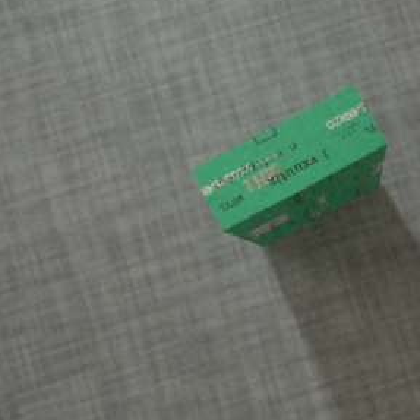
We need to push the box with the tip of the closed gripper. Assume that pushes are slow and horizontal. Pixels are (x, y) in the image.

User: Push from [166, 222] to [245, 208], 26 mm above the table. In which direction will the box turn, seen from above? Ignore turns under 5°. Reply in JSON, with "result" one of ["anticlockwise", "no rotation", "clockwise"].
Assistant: {"result": "no rotation"}
